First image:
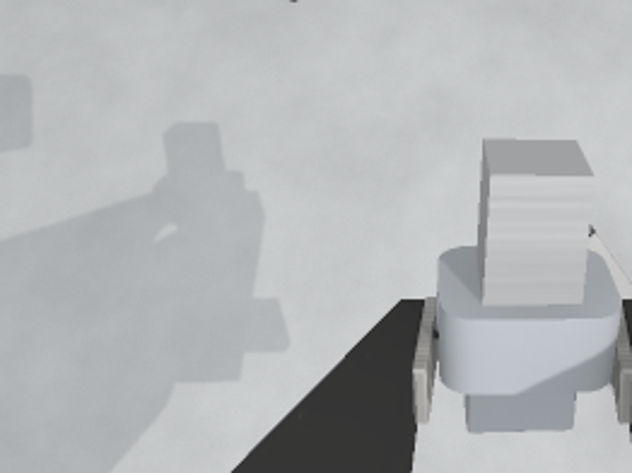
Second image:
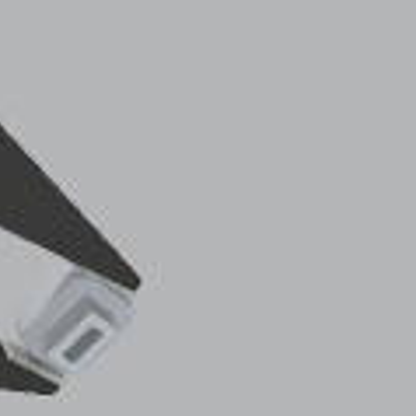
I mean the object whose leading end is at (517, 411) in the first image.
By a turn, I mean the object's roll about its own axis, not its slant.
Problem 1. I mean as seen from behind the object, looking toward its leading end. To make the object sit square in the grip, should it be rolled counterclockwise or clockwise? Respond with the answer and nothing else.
Clockwise
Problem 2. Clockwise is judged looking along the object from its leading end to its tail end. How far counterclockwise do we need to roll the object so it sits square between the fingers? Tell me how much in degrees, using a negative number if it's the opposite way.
7
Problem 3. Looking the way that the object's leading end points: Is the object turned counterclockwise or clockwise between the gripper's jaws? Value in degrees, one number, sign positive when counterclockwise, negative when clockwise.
7
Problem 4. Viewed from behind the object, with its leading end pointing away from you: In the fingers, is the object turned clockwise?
No
